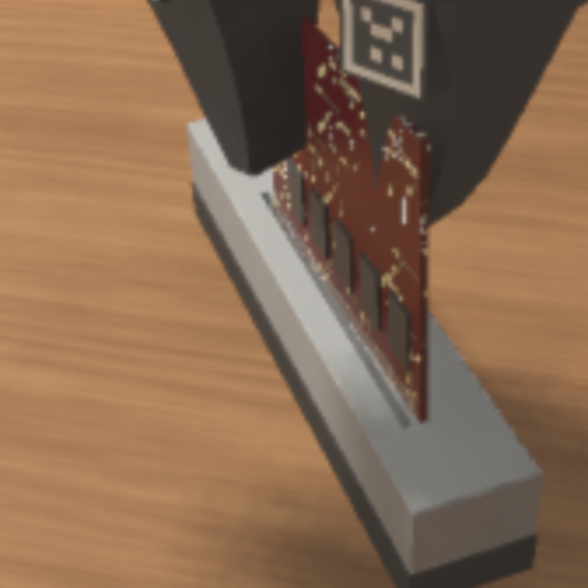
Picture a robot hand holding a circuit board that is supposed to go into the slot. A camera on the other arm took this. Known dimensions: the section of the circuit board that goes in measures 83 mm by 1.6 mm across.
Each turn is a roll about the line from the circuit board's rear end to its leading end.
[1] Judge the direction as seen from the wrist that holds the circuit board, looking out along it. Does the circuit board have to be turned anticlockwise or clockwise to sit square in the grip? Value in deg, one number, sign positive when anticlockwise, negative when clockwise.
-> 28
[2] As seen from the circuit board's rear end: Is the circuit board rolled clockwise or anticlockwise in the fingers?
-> clockwise
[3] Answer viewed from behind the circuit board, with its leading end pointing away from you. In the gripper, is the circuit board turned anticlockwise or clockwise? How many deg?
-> 28° clockwise
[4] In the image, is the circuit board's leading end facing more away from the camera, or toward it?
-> away
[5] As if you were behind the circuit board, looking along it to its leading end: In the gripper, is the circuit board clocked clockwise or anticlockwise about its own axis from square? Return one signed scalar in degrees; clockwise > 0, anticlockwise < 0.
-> 28
